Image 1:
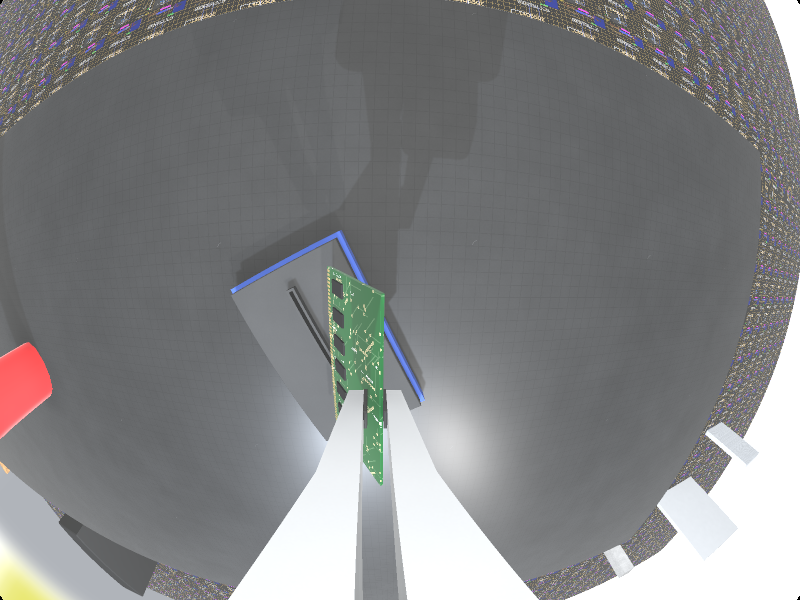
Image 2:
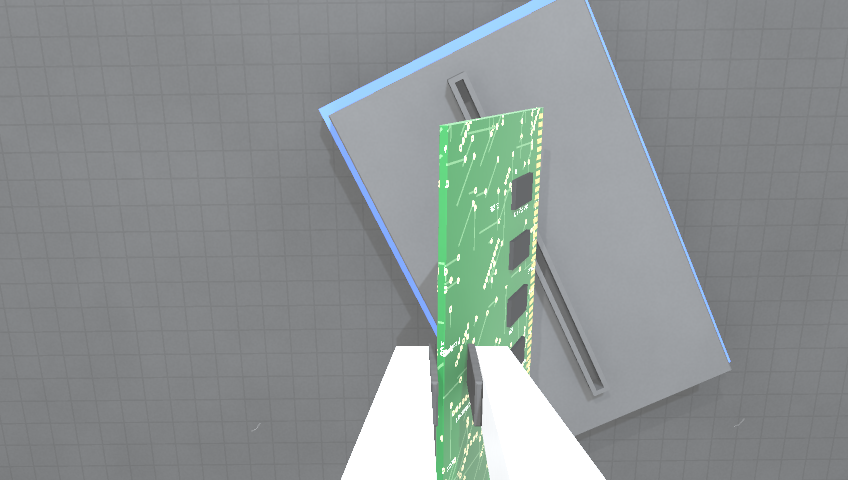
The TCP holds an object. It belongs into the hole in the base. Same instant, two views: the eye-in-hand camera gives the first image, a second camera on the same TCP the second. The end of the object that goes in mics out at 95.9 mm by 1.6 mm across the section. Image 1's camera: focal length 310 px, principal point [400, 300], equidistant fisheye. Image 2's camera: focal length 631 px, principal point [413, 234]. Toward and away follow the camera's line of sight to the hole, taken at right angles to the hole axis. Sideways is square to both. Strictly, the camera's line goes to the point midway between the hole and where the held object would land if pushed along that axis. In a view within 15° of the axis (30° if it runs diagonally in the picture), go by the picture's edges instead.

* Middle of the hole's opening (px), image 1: [331, 363]
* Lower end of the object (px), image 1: [331, 352]
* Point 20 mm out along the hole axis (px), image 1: [327, 381]
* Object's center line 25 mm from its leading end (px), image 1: [349, 372]
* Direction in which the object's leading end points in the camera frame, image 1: [-0.51, -0.26, 0.82]
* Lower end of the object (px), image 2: [531, 291]
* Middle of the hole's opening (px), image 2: [534, 244]
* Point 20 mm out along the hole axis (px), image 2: [549, 267]
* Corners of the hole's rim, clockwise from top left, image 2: [457, 89], [466, 85], [601, 382], [594, 385]
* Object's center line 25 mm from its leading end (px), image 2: [500, 324]
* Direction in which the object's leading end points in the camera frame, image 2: [0.45, -0.22, 0.87]
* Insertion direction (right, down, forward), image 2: [0.00, -0.25, 0.97]
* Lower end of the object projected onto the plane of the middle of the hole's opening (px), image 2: [526, 282]
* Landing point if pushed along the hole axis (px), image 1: [333, 347]

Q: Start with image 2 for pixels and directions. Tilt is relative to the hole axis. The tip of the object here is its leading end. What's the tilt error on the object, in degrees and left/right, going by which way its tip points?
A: 22.3° right

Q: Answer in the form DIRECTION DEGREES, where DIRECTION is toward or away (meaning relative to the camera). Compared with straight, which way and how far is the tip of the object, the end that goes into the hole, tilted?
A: away 14.9

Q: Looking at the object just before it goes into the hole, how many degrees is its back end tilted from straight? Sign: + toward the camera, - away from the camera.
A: +14.9°

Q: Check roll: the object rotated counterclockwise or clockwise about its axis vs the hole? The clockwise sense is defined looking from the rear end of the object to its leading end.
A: Clockwise

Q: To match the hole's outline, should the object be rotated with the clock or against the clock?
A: against

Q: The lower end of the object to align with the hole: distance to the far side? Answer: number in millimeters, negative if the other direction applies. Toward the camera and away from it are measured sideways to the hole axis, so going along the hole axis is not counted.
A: -8.4

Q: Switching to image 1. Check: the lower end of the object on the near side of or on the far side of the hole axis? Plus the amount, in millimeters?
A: 10.9 mm to the near side

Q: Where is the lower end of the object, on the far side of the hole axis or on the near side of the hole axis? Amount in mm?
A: 10.9 mm to the near side
